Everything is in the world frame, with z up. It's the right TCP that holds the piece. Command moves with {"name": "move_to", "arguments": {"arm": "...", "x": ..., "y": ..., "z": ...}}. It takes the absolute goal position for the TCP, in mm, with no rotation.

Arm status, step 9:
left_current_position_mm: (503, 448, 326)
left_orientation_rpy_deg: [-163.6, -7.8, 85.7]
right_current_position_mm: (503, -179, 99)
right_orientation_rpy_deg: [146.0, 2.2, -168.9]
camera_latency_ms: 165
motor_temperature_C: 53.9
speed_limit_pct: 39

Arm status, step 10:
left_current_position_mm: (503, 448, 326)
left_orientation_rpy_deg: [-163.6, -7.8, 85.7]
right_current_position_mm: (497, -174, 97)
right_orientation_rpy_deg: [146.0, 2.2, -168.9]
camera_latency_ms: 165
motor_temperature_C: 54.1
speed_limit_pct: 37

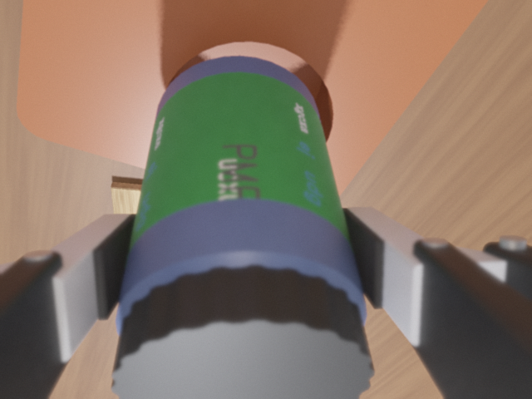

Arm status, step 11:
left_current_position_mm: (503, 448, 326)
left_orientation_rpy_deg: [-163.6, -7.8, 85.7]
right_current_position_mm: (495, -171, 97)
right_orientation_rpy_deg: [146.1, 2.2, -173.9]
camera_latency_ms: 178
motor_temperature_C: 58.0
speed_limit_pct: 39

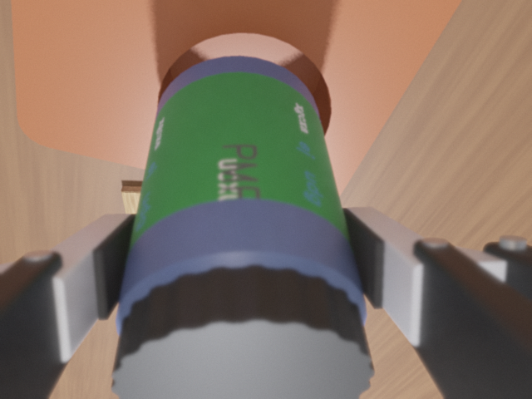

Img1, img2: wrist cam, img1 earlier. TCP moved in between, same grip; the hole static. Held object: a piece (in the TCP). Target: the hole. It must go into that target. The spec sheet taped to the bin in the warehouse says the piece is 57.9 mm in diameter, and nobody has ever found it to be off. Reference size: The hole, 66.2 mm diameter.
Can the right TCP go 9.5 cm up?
{"name": "move_to", "arguments": {"arm": "right", "x": 495, "y": -171, "z": 192}}
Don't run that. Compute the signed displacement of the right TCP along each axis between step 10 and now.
(-2, 3, 0)
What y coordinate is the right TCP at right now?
-171
